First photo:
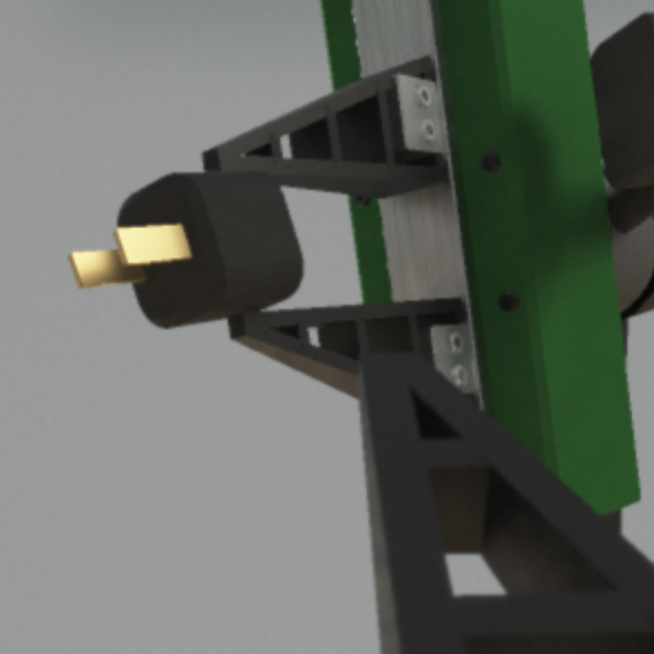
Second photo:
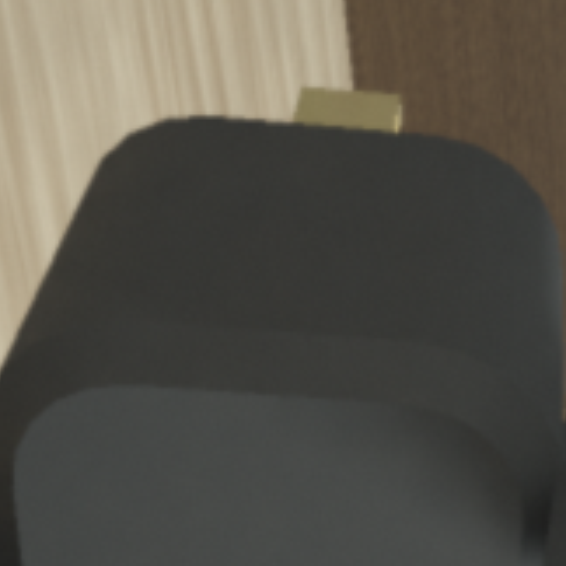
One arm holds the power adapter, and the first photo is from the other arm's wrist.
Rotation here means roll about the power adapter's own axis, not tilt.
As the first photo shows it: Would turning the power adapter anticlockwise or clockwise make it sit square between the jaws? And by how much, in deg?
clockwise, 8°
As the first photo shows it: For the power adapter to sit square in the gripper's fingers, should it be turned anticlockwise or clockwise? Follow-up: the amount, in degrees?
clockwise, 8°
